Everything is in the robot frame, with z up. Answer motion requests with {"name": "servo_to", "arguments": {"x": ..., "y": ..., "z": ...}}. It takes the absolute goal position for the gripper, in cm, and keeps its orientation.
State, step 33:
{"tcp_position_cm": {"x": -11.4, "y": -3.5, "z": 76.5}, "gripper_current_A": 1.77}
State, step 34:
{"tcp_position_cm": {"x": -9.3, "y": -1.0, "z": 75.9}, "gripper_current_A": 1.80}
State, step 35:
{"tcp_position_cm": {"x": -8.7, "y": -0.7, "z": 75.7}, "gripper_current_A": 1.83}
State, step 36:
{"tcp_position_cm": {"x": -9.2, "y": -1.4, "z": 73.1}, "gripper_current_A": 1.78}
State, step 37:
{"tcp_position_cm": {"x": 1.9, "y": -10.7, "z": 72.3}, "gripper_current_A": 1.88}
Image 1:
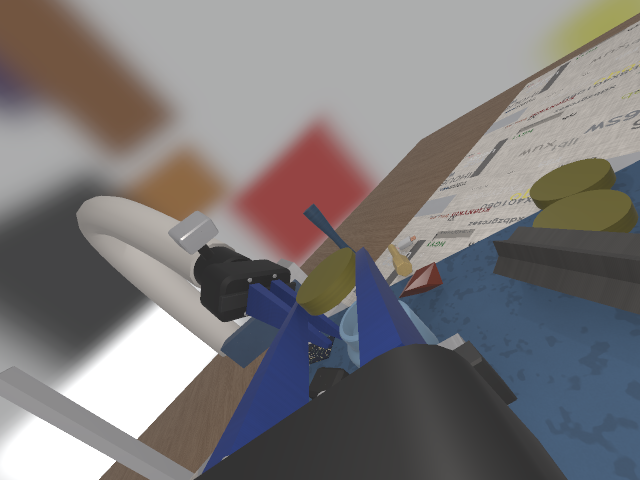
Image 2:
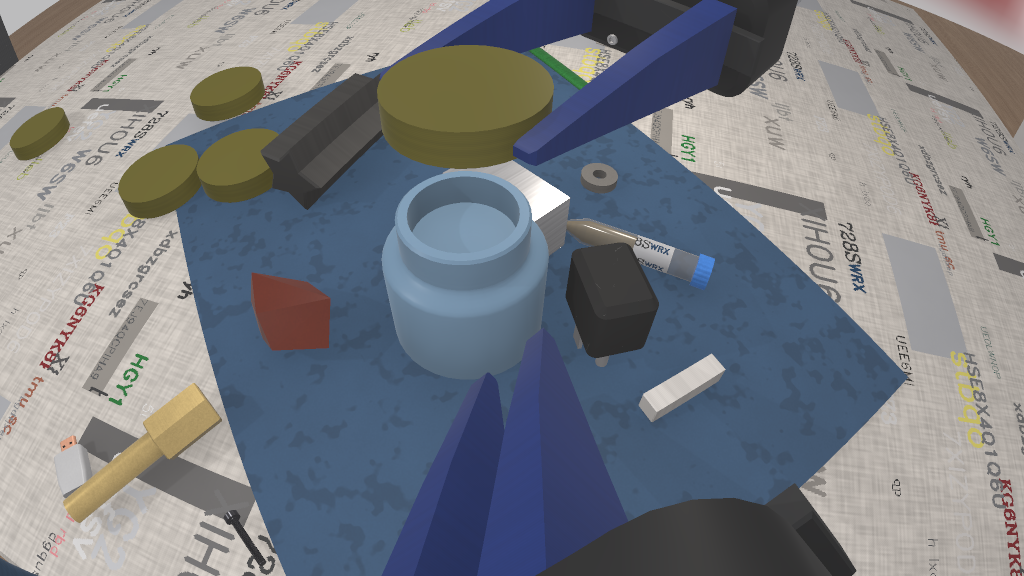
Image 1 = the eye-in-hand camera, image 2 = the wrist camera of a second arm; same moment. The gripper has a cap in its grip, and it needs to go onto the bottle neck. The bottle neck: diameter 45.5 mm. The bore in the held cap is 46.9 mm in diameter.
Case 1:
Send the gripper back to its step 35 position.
{"name": "servo_to", "arguments": {"x": -8.7, "y": -0.7, "z": 75.7}}
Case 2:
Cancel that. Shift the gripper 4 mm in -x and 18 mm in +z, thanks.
{"name": "servo_to", "arguments": {"x": 1.5, "y": -10.7, "z": 74.1}}
